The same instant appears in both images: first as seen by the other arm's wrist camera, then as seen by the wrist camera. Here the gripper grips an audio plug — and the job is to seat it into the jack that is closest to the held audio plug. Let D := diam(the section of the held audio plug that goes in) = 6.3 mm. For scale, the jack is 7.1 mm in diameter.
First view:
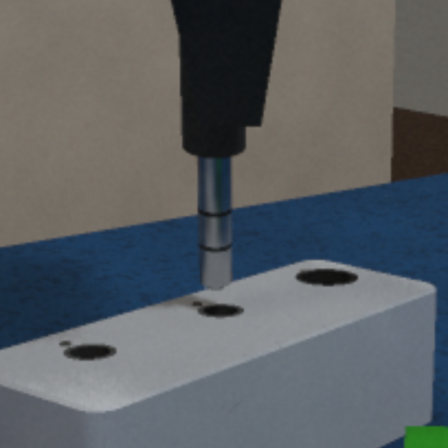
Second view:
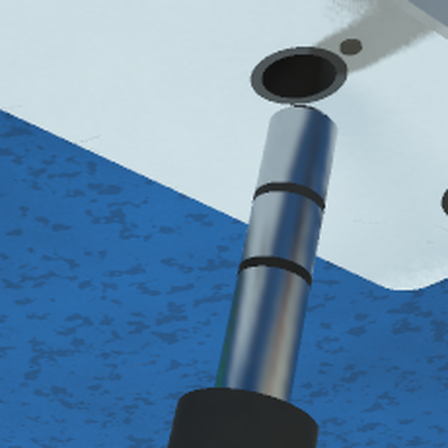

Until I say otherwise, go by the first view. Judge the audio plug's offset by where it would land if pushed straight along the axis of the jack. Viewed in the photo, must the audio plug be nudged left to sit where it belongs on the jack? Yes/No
No
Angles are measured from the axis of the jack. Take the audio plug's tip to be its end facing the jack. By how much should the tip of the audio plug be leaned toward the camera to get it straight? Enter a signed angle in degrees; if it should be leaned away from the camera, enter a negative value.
14°
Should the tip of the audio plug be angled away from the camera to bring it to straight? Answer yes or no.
no
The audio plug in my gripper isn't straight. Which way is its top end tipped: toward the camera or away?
Toward the camera.
